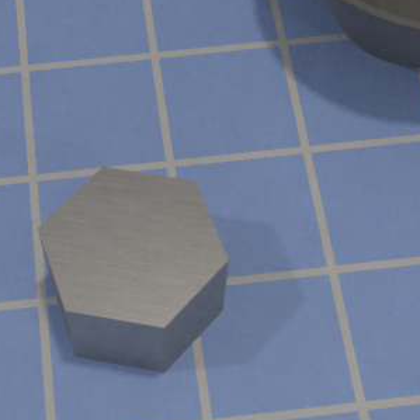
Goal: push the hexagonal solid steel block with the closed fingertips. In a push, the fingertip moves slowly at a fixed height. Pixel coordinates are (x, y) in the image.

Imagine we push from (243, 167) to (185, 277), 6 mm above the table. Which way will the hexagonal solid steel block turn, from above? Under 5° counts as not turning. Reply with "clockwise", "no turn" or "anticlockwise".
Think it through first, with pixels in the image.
In the image, it goes mostly down.
The center of mass is at (134, 270). Projected to the push's height, it's at (135, 288).
The push's line passes right of the center of mass.
Pushing down, right of the center of mass, turns it clockwise.
Answer: clockwise
